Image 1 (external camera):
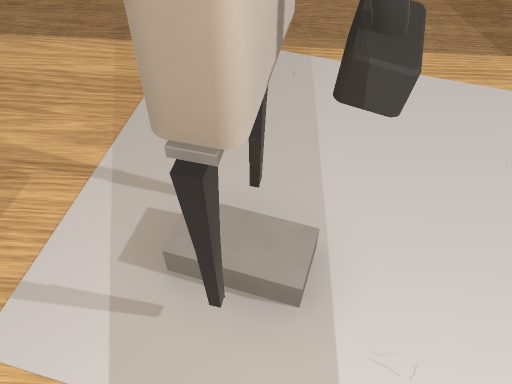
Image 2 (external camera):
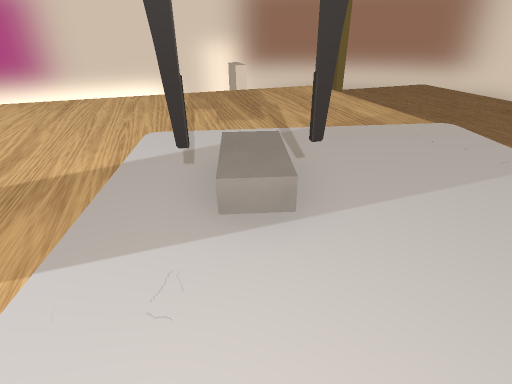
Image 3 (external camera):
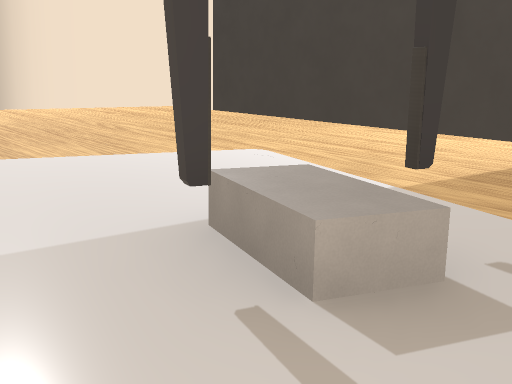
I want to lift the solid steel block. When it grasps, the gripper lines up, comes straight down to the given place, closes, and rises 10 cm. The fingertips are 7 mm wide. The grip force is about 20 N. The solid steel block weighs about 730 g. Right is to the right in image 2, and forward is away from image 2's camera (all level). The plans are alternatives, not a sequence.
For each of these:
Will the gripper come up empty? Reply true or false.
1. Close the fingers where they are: true
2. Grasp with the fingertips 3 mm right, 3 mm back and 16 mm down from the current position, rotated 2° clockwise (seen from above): false
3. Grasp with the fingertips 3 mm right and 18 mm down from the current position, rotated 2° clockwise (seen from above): false
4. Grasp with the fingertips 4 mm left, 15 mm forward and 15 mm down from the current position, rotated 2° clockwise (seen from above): false
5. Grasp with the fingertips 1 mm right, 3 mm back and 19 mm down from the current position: false
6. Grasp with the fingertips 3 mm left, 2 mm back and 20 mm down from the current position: false
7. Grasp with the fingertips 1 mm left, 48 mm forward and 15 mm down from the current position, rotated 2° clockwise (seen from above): true
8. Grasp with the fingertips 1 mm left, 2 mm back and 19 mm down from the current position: false
